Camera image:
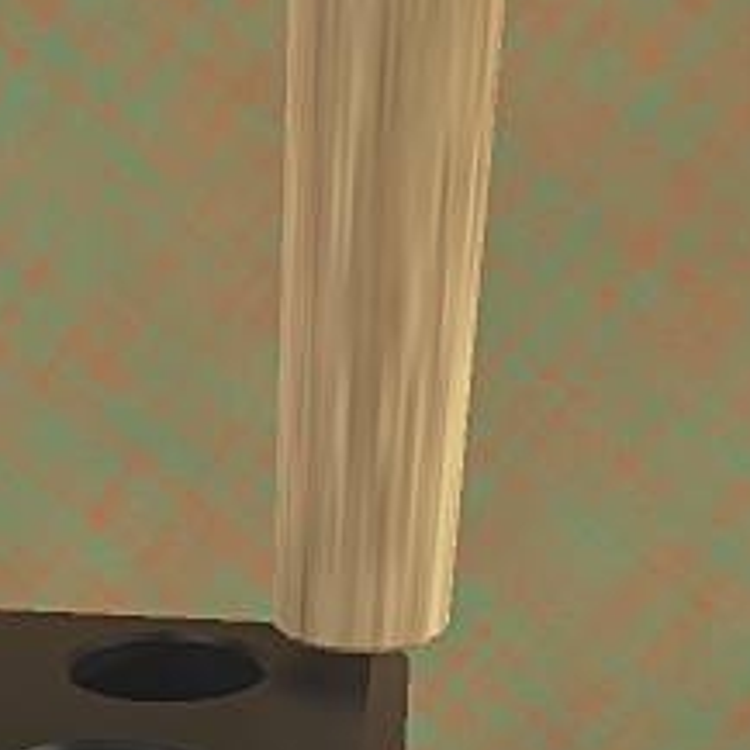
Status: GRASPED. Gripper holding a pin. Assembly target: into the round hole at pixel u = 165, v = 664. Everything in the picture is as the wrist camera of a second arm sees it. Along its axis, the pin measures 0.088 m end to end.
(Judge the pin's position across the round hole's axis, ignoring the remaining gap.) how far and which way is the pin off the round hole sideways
12 mm right
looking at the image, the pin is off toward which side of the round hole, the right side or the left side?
the right side
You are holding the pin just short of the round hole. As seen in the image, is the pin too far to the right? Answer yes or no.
Yes
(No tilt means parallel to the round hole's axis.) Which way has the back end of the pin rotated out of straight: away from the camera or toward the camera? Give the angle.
Toward the camera, 2°
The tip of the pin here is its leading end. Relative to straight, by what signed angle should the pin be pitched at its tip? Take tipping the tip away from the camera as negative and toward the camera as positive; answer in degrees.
+2°
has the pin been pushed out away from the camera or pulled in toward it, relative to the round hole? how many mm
pushed out away from the camera, 3 mm
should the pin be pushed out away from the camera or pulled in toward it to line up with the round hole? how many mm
pulled in toward the camera, 3 mm
